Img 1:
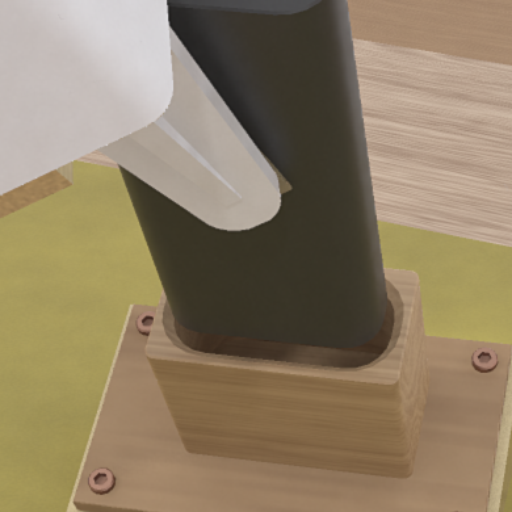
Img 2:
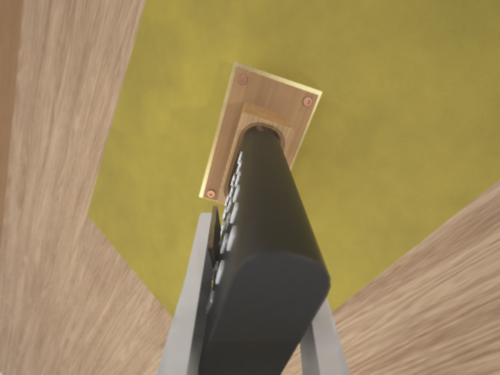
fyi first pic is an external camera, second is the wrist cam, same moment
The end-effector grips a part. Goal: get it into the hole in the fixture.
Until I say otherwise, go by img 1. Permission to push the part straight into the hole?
Yes. It's lined up and straight, so guide it straight in.

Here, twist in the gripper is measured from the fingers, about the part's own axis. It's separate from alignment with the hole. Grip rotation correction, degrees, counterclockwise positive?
+18°
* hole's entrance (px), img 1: [282, 312]
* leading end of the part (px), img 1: [278, 301]
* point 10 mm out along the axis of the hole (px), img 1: [275, 285]
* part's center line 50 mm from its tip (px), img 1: [239, 143]
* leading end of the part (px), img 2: [253, 171]
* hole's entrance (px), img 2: [253, 168]
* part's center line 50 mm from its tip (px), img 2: [254, 224]
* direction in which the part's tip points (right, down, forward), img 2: [-0.01, -0.43, 0.90]
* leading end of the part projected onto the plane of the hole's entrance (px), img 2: [253, 169]
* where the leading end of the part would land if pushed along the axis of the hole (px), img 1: [281, 312]
